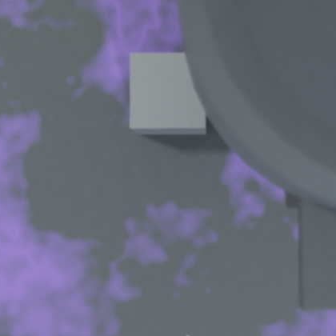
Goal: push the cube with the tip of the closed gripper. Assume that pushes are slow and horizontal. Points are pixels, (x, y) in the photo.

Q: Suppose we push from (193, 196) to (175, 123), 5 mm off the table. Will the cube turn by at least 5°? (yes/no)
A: no
